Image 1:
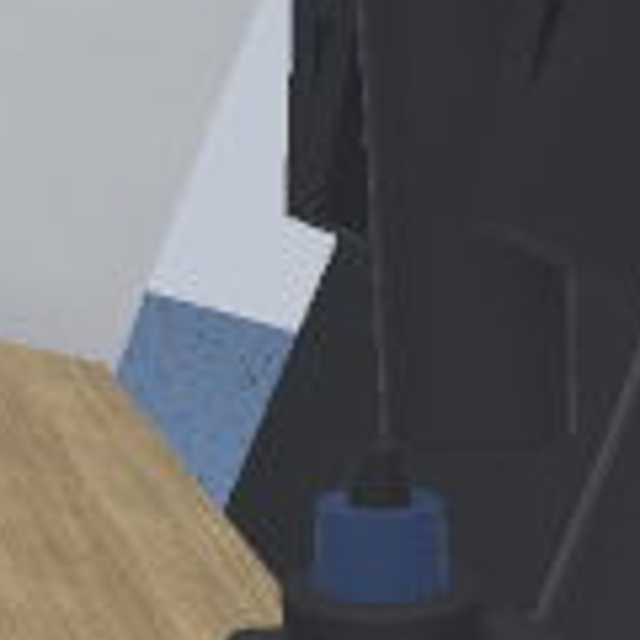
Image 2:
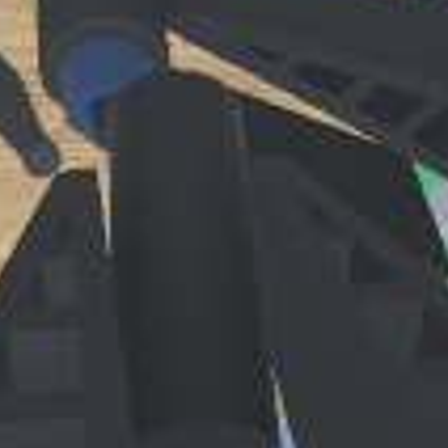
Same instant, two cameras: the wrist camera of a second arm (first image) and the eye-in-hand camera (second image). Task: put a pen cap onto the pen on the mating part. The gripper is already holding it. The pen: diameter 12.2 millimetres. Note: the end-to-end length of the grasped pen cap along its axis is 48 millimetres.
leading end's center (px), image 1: (478, 436)
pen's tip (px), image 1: (378, 446)
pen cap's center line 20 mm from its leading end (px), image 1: (469, 202)
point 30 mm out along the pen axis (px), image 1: (369, 103)
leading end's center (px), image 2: (174, 116)
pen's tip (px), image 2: (113, 137)
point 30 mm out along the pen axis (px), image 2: (134, 333)
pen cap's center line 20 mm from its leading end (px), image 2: (183, 240)
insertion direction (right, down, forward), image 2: [-0.06, -0.80, 0.60]
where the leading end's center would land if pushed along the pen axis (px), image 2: (172, 108)
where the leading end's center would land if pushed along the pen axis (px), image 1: (478, 452)
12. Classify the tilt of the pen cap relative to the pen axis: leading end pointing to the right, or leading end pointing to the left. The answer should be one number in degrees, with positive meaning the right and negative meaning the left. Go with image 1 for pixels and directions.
+1.7
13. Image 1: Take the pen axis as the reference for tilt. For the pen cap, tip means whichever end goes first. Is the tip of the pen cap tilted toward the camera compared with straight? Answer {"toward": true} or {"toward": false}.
{"toward": true}
